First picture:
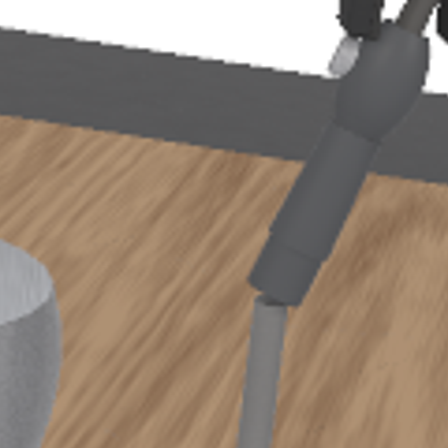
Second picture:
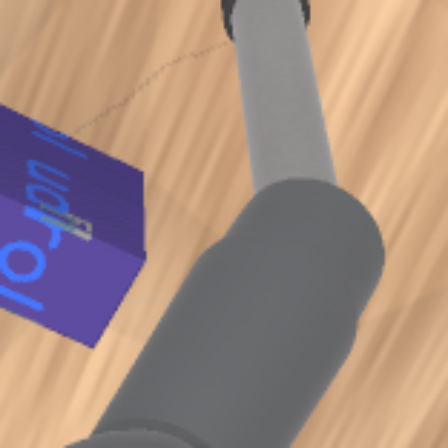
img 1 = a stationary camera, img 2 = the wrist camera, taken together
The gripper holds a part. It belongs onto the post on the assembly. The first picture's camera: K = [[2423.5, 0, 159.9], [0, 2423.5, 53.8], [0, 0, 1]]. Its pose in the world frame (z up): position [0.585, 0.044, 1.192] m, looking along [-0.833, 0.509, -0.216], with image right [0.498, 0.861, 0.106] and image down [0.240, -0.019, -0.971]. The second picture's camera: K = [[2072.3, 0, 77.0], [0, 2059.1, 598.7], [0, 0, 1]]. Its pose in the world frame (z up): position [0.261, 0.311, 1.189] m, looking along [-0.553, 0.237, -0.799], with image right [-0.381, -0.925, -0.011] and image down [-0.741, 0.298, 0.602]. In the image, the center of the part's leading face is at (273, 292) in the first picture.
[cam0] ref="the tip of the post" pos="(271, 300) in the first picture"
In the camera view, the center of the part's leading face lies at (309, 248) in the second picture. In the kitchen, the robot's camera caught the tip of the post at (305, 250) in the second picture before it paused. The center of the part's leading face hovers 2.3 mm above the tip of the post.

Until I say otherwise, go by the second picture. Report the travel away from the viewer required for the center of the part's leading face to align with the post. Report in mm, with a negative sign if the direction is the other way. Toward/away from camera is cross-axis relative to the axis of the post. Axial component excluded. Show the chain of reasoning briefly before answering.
The second picture: leading end at (309, 248), post at (305, 250)
The first picture: leading end at (273, 292), post at (271, 300)
Let g be the gap along the axis, d the offset away from the second picture's camera, and s the offset to the right in the second picture
s ≈ 0.4 mm
In the second picture it looks -0.1 mm out along the axis: 0.47 g + 0.88 d = -0.1
In the first picture it looks 1.7 mm out along the axis: 0.95 g + 0.28 d - 0.13 s = 1.7
Solving: g = 2.2 mm, d = -1.3 mm
Answer: 1.3
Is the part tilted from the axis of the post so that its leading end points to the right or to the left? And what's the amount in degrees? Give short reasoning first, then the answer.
Leading end at (309, 248)
30 mm back along its center line: (197, 428)
If it were straight, that would be at (342, 442)
The difference has a component of 141.1 px to the left
At about 13.99 px/mm, that's 141.1 / 13.99 = 10.1 mm
Its rear end leans asin(10.1 / 30) = 20° that way, so its leading end points to the right
Answer: 20° right
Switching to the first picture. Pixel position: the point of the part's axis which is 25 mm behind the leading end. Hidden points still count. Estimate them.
(326, 189)
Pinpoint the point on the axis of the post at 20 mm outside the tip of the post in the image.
(282, 210)
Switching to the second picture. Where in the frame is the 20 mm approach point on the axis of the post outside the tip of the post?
(325, 371)
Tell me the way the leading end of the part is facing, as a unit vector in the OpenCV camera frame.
[0.35, -0.56, 0.75]
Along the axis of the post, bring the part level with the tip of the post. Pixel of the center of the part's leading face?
(307, 235)
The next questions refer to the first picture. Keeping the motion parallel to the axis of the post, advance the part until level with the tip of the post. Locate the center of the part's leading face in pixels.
(272, 302)
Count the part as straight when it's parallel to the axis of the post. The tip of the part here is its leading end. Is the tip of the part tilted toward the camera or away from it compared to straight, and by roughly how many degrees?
Toward the camera, 5°
